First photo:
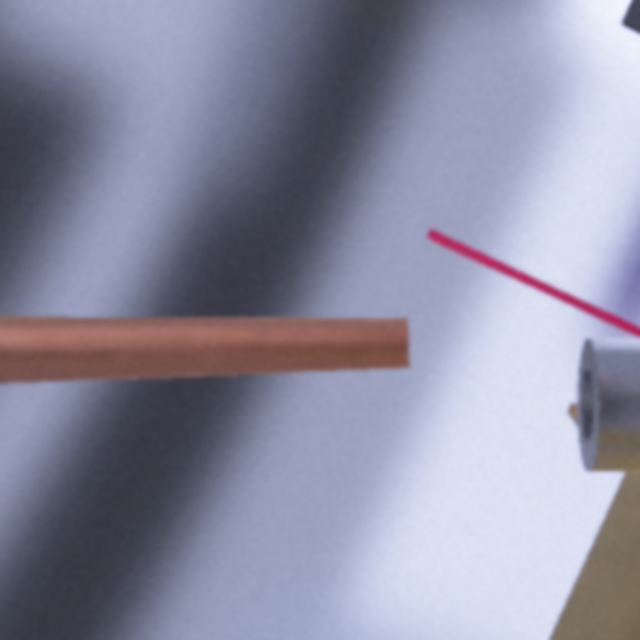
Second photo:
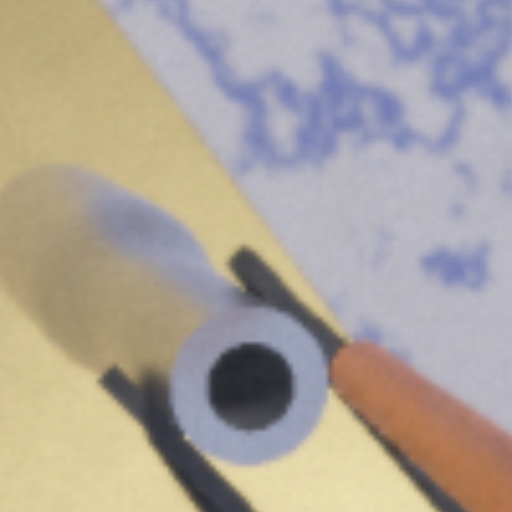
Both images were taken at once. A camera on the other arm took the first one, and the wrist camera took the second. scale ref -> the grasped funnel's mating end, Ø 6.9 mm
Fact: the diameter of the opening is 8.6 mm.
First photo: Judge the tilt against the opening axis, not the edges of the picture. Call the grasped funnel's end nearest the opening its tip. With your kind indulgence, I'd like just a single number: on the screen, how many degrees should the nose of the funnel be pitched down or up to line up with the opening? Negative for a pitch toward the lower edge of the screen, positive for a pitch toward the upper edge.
-2.0°

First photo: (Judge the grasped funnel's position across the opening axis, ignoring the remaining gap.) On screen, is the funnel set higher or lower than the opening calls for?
higher

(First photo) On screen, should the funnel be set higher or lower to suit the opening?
lower

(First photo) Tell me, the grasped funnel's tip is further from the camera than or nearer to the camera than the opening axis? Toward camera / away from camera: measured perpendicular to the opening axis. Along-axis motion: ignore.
further

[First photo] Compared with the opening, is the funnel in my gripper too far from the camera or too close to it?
It's too far from the camera.

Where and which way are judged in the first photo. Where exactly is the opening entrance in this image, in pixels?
(587, 405)

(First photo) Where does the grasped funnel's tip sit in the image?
(408, 343)

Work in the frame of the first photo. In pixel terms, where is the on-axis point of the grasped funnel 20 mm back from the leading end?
(211, 346)

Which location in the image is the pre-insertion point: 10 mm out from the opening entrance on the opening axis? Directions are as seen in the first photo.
(498, 405)

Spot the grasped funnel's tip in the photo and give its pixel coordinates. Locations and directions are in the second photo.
(361, 371)

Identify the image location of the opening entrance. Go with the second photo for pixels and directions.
(251, 387)

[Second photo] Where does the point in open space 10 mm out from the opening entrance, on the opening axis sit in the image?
(280, 409)

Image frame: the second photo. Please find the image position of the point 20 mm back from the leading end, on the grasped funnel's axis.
(440, 434)

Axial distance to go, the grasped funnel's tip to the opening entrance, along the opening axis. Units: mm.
19.8 mm

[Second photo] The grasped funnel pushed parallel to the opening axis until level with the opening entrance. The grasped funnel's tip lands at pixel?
(296, 331)

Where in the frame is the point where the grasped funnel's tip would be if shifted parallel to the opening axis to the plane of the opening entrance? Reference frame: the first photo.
(585, 345)

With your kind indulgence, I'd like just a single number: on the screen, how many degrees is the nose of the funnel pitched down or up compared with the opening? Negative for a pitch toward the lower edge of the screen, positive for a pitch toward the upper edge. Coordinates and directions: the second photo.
+2.6°

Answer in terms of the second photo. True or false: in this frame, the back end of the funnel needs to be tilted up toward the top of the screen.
True
